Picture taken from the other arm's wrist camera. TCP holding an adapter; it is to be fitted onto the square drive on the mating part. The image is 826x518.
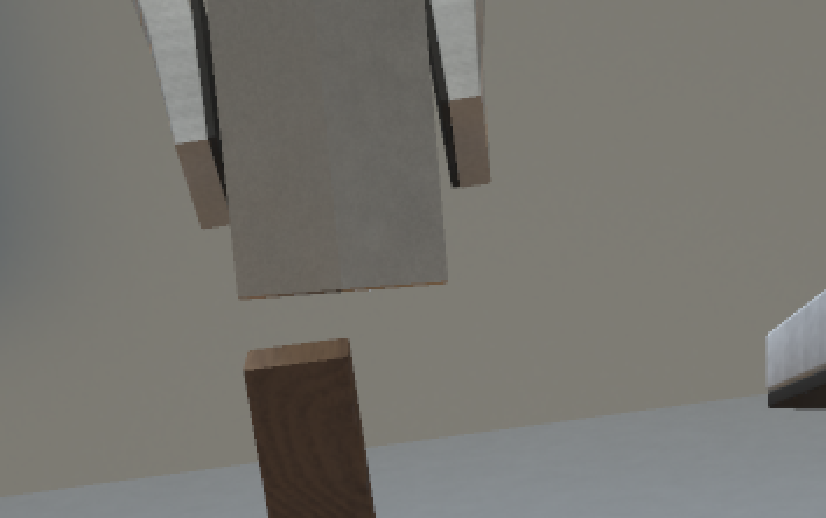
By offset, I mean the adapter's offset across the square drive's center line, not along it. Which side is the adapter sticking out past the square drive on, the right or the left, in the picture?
right
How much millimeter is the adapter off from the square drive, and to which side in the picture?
7 mm to the right
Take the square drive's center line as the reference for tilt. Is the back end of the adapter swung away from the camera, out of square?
Yes
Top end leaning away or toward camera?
away
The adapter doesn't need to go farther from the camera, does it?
No, it doesn't.
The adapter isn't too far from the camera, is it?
Yes, it is.
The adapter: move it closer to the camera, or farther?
Closer
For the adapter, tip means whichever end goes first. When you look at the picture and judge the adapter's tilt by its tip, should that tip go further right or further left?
The tip should go further right.
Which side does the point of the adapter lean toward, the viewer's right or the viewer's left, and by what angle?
The viewer's left, 3°
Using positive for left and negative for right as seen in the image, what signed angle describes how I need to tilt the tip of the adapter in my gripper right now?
-3°
